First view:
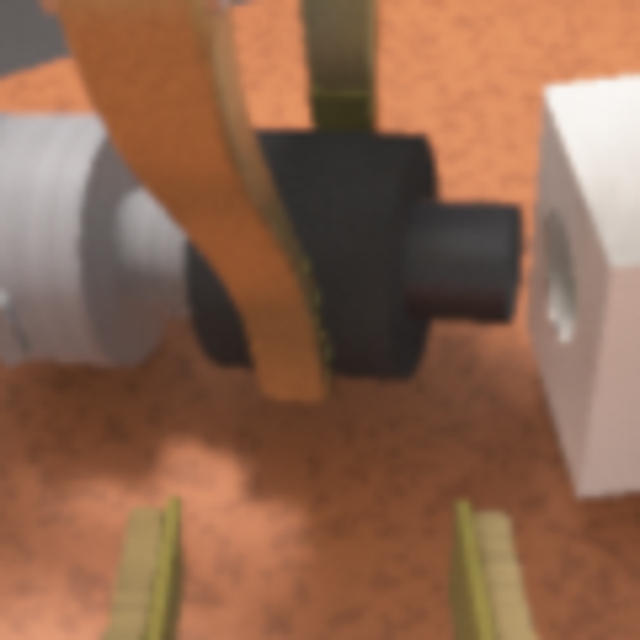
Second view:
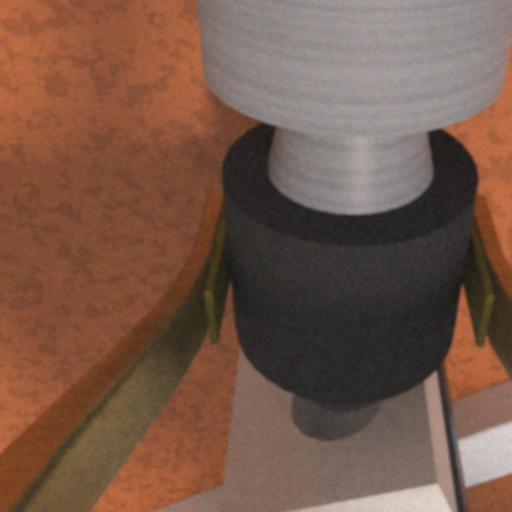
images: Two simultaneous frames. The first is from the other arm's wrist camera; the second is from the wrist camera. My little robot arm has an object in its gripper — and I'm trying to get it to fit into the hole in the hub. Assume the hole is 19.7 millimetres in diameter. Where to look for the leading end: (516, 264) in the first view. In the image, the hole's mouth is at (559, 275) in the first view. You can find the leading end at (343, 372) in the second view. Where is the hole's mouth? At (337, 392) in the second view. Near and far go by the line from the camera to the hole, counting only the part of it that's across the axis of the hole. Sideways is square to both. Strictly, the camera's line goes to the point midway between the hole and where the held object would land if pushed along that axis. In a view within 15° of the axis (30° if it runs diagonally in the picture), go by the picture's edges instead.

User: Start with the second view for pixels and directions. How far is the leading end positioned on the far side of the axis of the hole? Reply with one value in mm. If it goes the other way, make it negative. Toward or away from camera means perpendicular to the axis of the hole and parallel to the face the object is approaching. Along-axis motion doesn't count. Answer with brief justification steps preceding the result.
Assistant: The second view: leading end at (343, 372), hole at (337, 392)
The first view: leading end at (516, 264), hole at (559, 275)
Let g be the gap along the axis, d the offset away from the second view's camera, and s the offset to the right in the second view
s ≈ 2.9 mm
In the second view it looks 2.5 mm out along the axis: 0.62 g + 0.78 d - 0.01 s = 2.5
In the first view it looks 6.4 mm out along the axis: 0.98 g + 0.07 d + 0.2 s = 6.4
Solving: g = 6.1 mm, d = -1.6 mm
Answer: -1.6
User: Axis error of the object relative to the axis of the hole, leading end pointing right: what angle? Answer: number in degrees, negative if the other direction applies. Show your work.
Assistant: Leading end at (343, 372)
50 mm back along its center line: (351, 150)
If it were straight, that would be at (234, 181)
The difference has a component of 115.3 px right
At about 6.65 px/mm, that's 115.3 / 6.65 = 17.3 mm
Its rear end leans asin(17.3 / 50) = 20° that way, so its leading end points left
Answer: -20
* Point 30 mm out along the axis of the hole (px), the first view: (366, 299)
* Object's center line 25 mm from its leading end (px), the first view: (360, 256)
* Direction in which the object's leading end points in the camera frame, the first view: [0.96, 0.10, -0.26]
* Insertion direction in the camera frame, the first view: [0.99, -0.13, 0.02]
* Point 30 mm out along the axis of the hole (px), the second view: (280, 296)
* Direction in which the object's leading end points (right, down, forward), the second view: [-0.03, 0.83, 0.55]
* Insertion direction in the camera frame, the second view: [0.32, 0.74, 0.59]
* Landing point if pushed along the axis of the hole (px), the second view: (352, 390)
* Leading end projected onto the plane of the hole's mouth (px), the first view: (554, 260)
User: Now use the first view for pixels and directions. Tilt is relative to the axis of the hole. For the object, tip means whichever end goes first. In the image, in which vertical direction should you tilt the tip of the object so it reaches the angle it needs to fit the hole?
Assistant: Up
